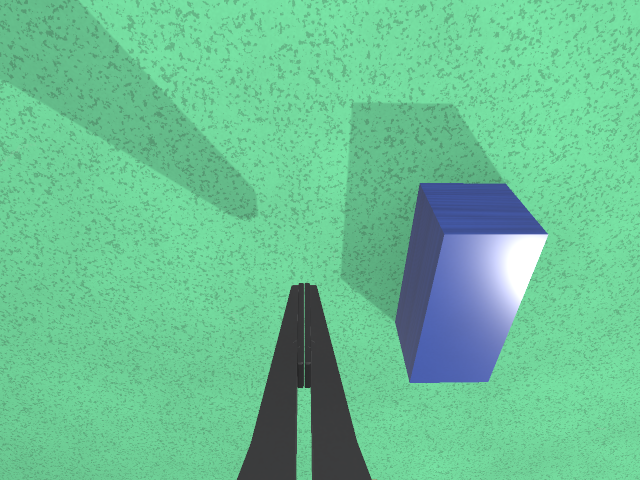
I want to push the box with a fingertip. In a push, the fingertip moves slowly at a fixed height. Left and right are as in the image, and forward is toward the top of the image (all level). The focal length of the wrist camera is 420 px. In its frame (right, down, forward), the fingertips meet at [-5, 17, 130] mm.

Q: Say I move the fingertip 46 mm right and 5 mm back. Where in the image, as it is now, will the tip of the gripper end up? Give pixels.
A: [449, 303]

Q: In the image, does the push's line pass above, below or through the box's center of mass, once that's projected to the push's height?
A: Through it

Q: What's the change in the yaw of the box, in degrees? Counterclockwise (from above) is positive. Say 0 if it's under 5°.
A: 0
